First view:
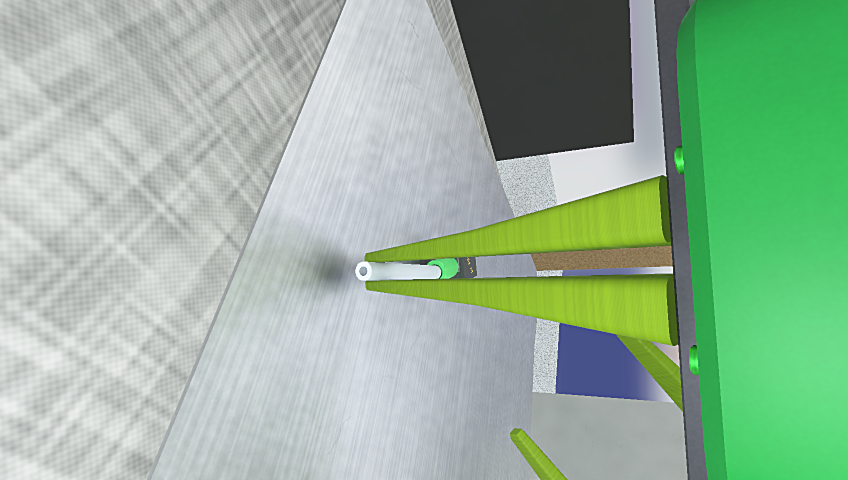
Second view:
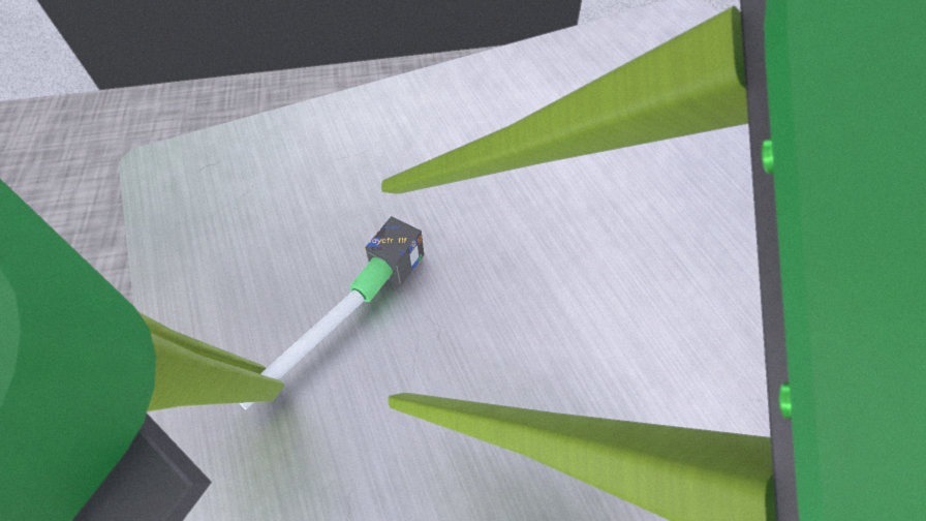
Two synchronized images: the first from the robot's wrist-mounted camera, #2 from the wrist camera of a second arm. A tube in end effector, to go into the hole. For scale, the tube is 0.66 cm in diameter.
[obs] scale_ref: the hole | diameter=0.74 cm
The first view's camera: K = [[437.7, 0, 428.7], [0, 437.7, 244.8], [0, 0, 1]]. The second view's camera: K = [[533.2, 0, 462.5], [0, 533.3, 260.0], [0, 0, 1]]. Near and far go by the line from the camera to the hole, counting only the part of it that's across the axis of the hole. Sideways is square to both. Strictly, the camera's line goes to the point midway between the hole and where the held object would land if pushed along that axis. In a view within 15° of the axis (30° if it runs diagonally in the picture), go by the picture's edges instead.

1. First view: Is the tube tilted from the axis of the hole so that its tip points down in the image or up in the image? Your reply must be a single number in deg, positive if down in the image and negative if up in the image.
9
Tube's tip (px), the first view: x=434, y=272
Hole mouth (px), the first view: x=435, y=271
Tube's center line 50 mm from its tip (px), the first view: x=381, y=271
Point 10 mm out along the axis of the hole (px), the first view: x=426, y=275
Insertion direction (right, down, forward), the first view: [0.40, -0.10, 0.91]
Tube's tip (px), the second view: x=358, y=295
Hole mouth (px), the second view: x=359, y=294
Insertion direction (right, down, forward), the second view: [0.51, -0.72, 0.48]
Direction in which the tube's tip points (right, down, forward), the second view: [0.64, -0.63, 0.43]
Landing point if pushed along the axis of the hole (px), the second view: x=359, y=294
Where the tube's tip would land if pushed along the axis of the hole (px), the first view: x=435, y=272
